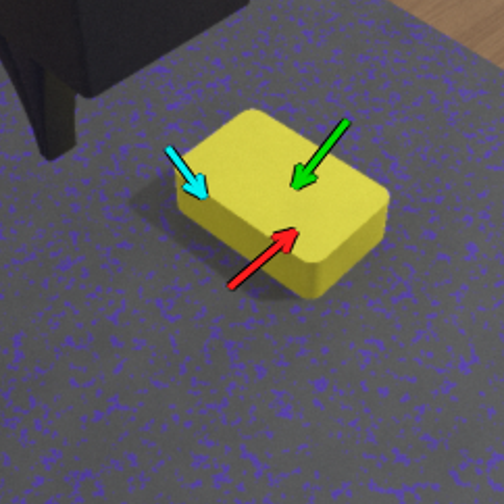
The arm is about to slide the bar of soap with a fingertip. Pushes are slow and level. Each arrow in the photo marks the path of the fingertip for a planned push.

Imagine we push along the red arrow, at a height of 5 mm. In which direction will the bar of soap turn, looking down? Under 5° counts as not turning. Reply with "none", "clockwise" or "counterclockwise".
counterclockwise
